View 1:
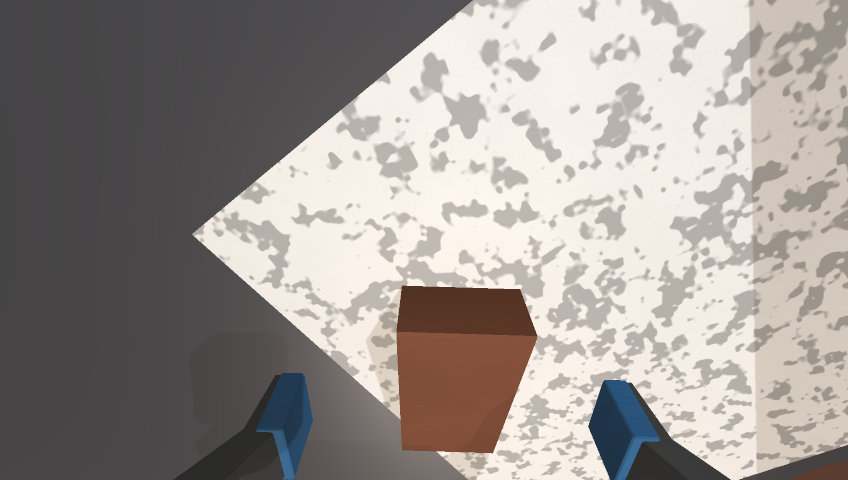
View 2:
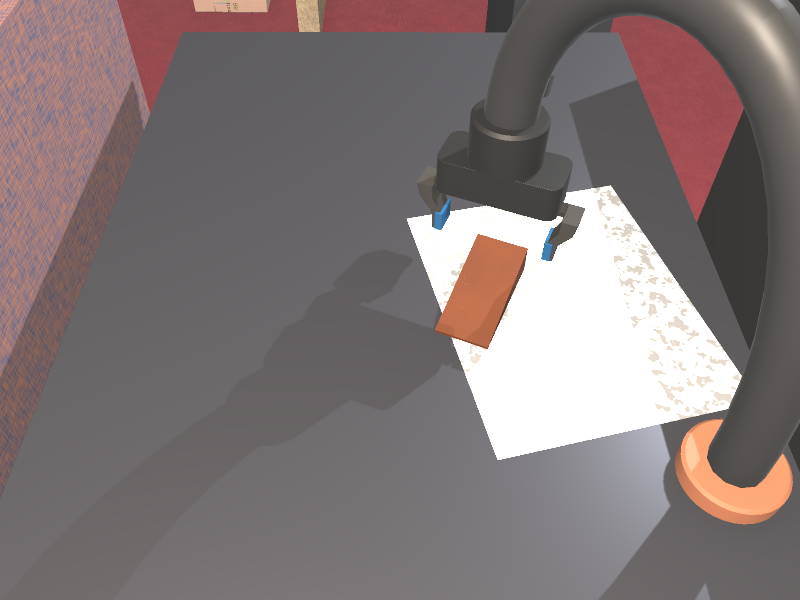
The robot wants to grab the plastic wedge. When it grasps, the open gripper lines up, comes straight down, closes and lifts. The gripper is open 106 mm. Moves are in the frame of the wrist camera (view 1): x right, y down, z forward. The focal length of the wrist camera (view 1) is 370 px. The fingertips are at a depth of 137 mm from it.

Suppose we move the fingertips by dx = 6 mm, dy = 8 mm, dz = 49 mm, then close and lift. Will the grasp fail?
No

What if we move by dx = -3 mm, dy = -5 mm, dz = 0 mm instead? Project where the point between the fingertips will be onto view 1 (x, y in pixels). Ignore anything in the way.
(442, 387)
